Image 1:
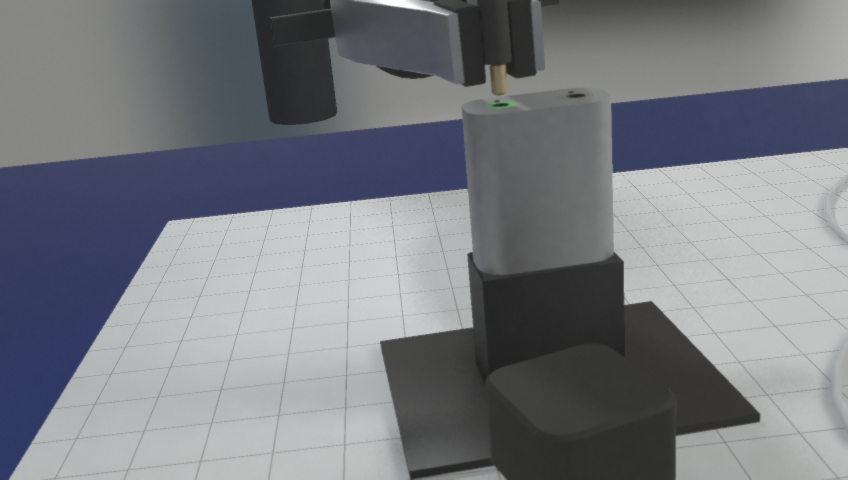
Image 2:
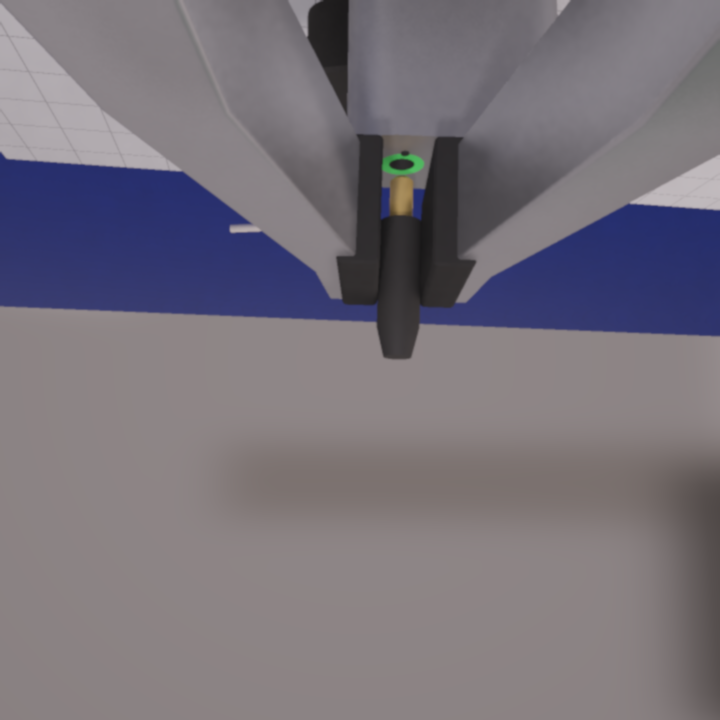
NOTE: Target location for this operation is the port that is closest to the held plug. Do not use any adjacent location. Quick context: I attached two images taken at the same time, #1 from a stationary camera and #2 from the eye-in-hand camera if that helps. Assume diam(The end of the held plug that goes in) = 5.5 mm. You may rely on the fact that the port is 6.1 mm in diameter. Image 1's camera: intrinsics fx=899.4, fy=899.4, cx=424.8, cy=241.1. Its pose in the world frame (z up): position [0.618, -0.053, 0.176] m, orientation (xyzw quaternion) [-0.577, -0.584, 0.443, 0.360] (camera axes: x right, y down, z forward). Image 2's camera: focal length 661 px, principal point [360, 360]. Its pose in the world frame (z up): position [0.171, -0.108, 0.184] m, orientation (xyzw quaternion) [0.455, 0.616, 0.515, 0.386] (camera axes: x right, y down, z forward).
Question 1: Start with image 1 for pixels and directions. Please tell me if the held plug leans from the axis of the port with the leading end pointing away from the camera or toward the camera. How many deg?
away, 1 degree
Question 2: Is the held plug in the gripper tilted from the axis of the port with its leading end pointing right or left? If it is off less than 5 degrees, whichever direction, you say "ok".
ok
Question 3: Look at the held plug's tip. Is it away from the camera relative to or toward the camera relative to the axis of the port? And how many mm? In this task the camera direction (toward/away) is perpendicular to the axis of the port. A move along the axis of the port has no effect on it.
away, 0.1 mm
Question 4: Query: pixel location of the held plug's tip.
[499, 94]
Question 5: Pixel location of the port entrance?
[500, 105]
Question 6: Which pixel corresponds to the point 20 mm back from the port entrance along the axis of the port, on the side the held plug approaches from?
[497, 46]
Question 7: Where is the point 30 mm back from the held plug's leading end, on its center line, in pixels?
[492, 4]
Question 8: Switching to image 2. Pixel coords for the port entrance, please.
[401, 164]
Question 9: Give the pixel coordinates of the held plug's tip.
[401, 179]
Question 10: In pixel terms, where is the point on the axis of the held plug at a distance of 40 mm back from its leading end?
[397, 343]
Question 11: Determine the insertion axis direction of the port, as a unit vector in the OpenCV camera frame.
[0.01, -0.99, 0.17]
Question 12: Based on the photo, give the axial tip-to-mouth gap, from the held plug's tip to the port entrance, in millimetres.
3.8 mm
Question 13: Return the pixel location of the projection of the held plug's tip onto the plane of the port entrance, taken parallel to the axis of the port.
[401, 164]
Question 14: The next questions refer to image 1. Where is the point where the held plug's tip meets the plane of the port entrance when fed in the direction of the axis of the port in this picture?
[500, 105]
